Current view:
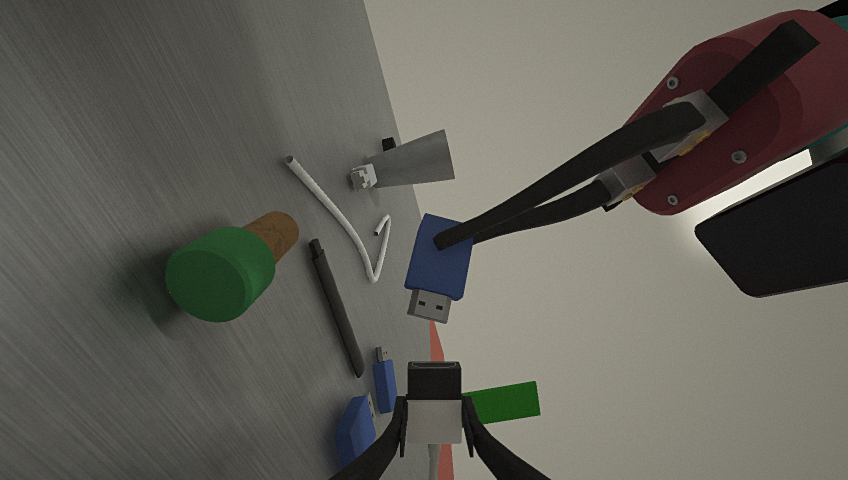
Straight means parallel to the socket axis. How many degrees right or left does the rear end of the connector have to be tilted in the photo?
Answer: 12.5° left.

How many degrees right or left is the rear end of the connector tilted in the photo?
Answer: 12.5° right.

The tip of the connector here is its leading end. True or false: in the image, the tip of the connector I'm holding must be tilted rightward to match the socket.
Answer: True

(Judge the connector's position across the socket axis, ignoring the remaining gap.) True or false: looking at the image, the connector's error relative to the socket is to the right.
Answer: False

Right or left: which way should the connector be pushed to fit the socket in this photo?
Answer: It should be pushed to the right.

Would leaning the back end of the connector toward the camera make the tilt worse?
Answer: No
